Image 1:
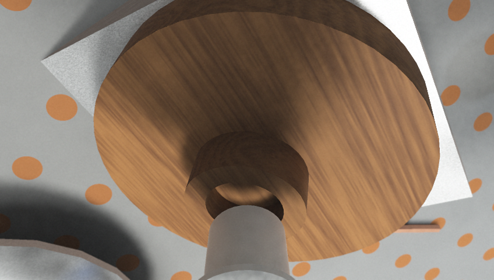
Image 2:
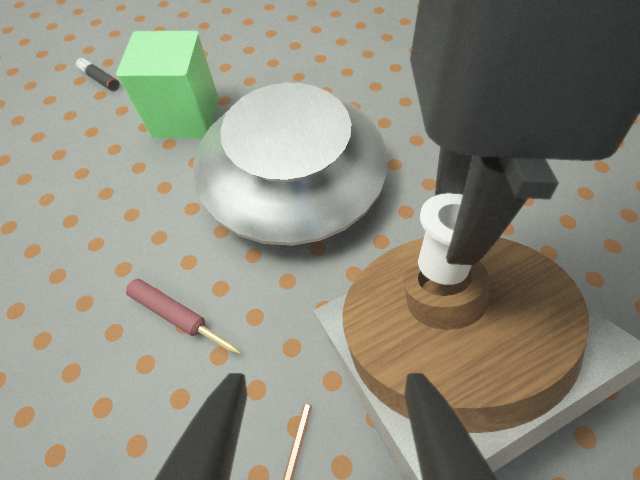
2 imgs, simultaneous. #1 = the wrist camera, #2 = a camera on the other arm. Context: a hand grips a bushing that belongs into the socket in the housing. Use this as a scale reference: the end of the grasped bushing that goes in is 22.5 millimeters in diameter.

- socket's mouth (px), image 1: [244, 209]
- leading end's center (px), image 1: [246, 236]
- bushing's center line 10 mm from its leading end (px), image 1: [246, 260]
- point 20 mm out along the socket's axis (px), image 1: [233, 266]
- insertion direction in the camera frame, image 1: [0.15, -0.68, 0.72]
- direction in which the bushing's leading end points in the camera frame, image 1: [0.00, -0.47, 0.88]
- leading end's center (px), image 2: [443, 265]
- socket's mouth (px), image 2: [444, 277]
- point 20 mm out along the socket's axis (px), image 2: [441, 243]
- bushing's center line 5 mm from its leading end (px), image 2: [445, 257]
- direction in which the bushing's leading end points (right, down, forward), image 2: [-0.02, 0.70, 0.71]
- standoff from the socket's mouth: 10 mm
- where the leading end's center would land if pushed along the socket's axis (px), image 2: [444, 280]
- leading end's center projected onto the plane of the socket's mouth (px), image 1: [251, 210]

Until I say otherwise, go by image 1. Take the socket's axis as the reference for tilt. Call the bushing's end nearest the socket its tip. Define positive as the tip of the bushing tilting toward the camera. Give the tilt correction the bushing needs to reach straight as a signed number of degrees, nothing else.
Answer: 16.1
